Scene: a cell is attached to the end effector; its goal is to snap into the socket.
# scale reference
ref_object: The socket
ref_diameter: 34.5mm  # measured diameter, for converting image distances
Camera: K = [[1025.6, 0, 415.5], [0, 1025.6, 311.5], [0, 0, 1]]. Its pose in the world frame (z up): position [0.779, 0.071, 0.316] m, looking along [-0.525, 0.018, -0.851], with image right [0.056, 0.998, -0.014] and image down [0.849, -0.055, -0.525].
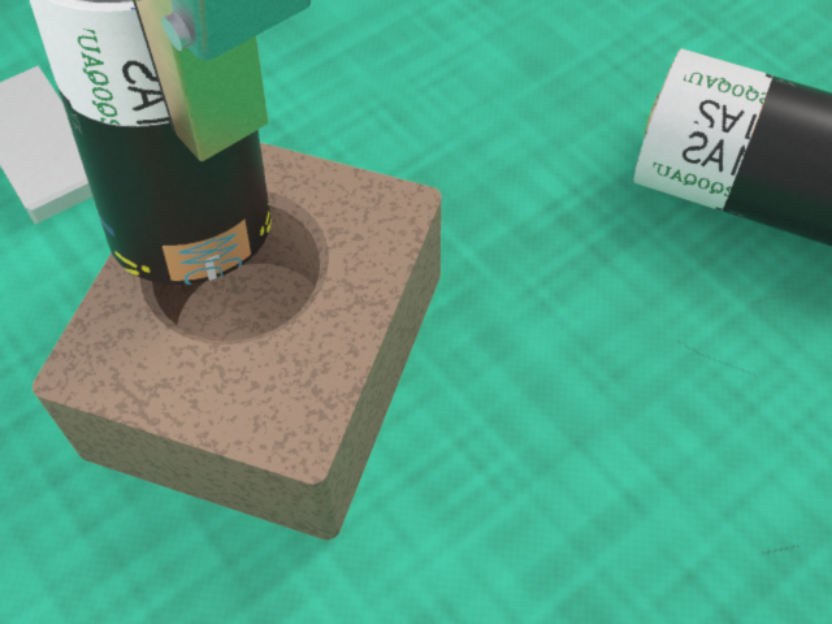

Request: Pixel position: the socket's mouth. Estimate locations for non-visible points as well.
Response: (234, 262)
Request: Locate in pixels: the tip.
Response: (190, 226)
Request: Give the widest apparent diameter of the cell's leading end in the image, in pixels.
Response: 164
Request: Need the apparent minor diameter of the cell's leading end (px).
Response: 111
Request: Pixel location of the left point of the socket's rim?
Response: (151, 287)
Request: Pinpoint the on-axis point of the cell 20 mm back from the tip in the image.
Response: (172, 150)
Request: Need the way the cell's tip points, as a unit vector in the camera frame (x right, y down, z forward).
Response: [0.00, 0.66, 0.76]
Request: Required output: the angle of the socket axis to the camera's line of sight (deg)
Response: 35.9
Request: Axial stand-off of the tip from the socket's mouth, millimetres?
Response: 4 mm
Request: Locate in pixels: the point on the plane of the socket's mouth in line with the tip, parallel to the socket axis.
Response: (194, 238)
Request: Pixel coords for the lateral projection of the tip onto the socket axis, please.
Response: (231, 251)
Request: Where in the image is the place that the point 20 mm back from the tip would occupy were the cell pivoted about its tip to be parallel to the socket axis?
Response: (168, 162)
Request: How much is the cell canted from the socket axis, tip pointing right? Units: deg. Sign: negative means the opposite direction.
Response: -3.9
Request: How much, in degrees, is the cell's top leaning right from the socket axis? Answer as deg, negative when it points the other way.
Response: 3.9
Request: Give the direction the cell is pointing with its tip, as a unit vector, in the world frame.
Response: [0.16, -0.02, -0.99]
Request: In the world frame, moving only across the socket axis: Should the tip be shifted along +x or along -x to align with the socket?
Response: +x
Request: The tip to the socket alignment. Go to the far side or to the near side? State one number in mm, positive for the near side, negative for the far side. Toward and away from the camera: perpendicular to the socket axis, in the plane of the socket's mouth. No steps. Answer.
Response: 9
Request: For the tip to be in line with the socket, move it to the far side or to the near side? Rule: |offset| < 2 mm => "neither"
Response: Near side
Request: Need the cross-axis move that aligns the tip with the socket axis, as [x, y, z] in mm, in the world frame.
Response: [6.8, 8.6, 0.0]
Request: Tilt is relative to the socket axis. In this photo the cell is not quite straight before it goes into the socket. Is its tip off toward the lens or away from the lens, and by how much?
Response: Toward the lens, 8.5°
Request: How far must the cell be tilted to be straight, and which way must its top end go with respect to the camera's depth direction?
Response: 8.5 degrees, top end toward the camera
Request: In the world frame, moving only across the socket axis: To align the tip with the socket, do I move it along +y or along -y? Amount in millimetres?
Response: 9 mm +y
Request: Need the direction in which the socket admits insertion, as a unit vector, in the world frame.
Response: [0.00, 0.00, -1.00]
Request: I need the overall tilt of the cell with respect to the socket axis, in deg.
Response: 9.3
